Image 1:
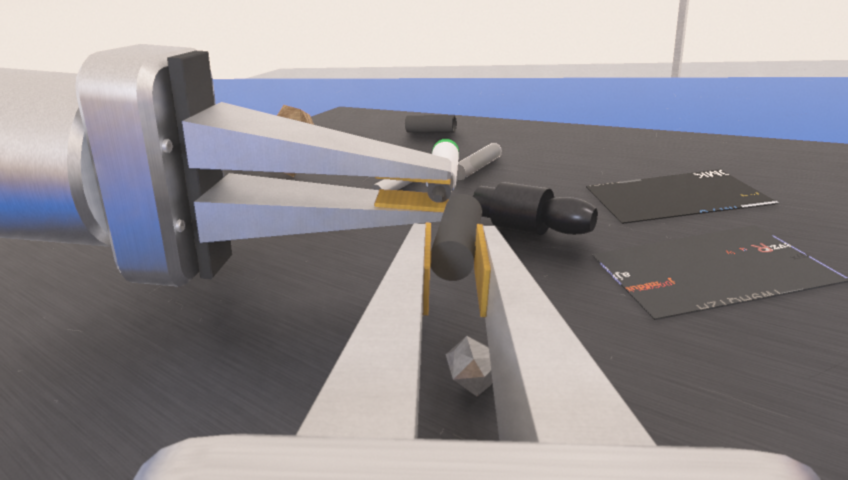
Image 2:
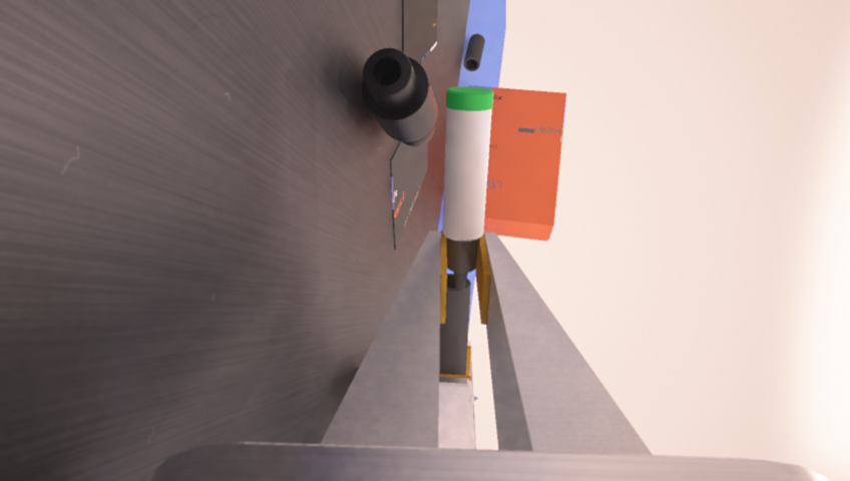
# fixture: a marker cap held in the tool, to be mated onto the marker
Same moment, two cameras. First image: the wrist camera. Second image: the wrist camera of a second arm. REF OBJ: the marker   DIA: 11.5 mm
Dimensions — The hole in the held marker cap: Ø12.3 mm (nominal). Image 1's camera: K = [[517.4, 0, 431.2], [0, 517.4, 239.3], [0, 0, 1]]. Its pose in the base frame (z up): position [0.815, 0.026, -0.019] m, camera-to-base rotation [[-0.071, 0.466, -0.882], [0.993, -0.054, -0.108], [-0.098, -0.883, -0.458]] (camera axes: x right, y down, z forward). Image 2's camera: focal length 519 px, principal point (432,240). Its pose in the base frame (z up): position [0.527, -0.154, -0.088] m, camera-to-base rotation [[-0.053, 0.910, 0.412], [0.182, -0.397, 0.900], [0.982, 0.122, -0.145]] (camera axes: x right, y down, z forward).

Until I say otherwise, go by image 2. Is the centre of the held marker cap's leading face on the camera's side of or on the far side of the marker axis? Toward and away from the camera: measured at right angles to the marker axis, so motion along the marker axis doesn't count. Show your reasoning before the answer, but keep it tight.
Image 2: leading end at (450,281), marker at (460,287)
Image 1: leading end at (463,211), marker at (438,198)
Let g be the gap along the axis, d the offset away from image 2's camera, and s the offset to the right in image 2
s ≈ -3.5 mm
In image 2 it looks -1.9 mm out along the axis: 0.87 g - 0.49 d - 0.01 s = -1.9
In image 1 it looks 11.2 mm across the axis (right is positive): 0.99 d - 0.13 s = 11.2
Solving: g = 3.9 mm, d = 10.9 mm
So: Far side
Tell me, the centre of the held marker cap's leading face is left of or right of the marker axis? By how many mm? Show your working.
Leading end at (450,281), marker at (460,287)
Gap along the axis ≈ 3.8 mm
Pushed straight on, it lands at (451,272)
Its miss has a component of 9.6 px left
Scale that way ≈ 2.75 px/mm
Offset = 9.6 / 2.75 = 3.5 mm
So: Left, 3.5 mm
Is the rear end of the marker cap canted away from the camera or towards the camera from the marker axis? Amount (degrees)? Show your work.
Leading end at (450,281)
30 mm back along its center line: (448,350)
If it were straight, that would be at (447,347)
The difference has a component of 3.3 px towards the camera
At about 1.5 px/mm, that's 3.3 / 1.5 = 2.2 mm
Its rear end leans asin(2.2 / 30) = 4° that way, so its leading end points away from the camera
So: Towards, 4°
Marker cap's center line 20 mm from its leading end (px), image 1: (458,231)
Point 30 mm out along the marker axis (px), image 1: (432,228)
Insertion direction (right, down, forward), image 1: [0.07, -0.44, 0.90]
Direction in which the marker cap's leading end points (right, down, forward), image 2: [0.02, -0.94, -0.34]
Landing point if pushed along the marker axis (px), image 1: (463,207)
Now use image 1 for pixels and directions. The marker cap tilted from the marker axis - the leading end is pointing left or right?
Right
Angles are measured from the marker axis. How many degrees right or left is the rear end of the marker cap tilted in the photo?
4° left.
